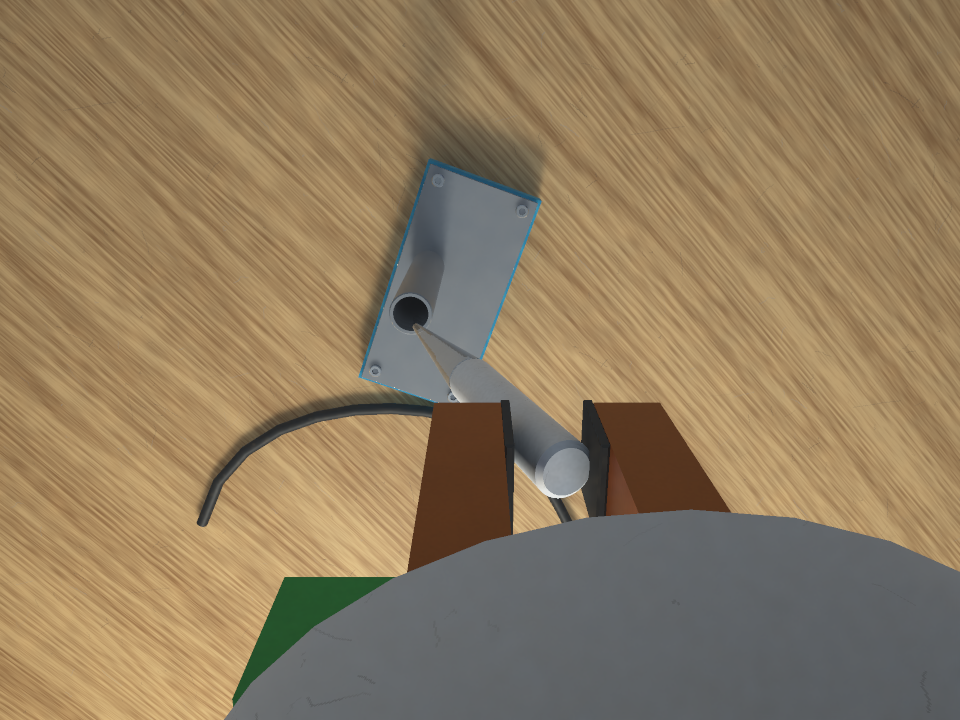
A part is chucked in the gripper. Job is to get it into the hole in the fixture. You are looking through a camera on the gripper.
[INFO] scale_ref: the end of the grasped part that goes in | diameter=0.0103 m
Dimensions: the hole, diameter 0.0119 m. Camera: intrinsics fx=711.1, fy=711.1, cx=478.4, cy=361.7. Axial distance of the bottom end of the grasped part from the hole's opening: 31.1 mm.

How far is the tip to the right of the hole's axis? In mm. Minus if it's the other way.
5

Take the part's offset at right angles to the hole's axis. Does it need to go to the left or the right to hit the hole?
left

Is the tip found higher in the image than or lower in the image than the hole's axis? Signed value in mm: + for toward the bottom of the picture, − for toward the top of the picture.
-4

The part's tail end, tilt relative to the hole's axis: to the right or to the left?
Right

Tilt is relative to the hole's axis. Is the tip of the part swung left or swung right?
It's swung left.

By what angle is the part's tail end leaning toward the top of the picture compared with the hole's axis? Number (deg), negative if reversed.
0

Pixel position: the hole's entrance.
[410, 313]

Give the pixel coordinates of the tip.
[416, 326]

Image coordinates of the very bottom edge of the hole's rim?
[411, 330]

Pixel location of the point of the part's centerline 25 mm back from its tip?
[440, 350]

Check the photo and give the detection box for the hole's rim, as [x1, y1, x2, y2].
[393, 296, 428, 330]

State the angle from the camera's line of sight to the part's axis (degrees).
21

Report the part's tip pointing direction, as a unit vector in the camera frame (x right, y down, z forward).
[-0.33, -0.29, 0.90]

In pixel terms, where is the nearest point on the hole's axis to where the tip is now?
[401, 340]

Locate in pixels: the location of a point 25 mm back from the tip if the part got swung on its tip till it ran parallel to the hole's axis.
[408, 352]

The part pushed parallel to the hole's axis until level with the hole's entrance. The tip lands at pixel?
[423, 302]
